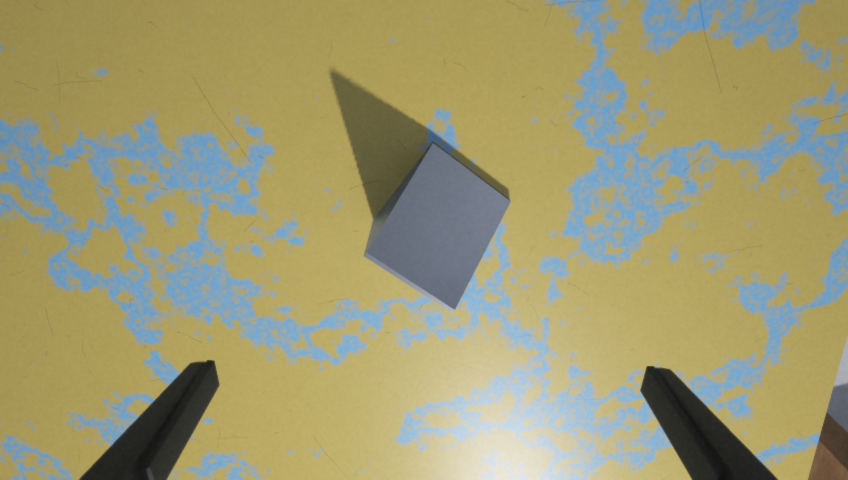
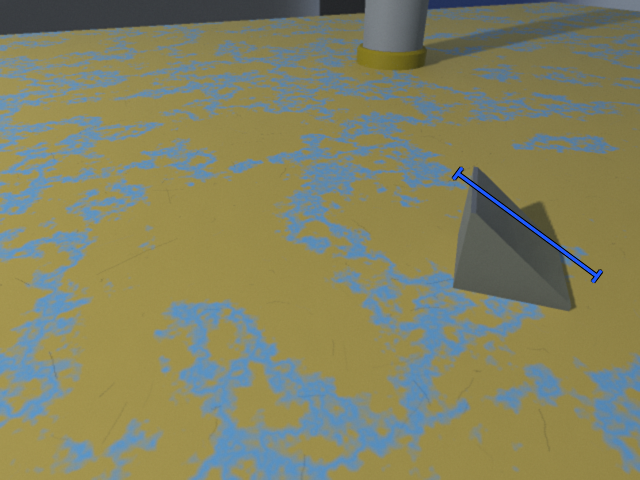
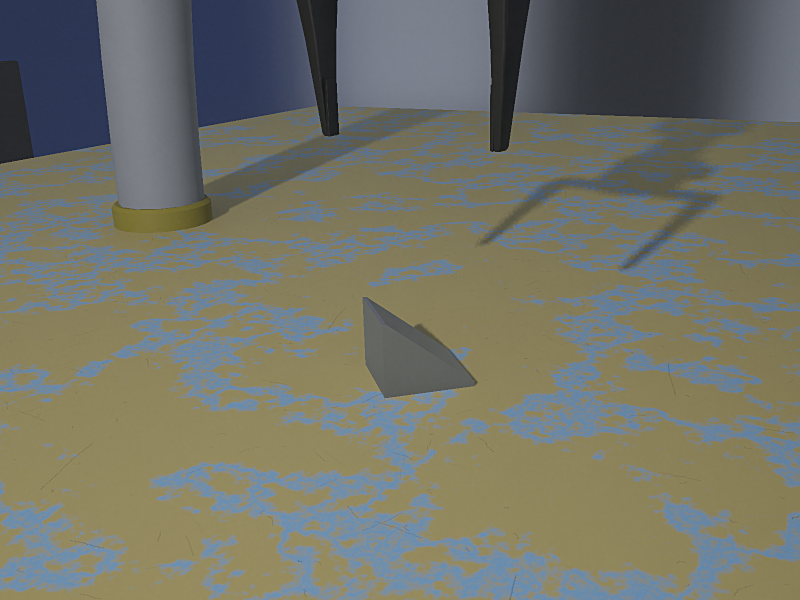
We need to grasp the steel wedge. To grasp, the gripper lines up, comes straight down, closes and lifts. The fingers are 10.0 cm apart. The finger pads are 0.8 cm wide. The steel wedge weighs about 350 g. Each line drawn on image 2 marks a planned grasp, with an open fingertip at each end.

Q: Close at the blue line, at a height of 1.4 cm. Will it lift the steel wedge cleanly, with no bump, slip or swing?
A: No
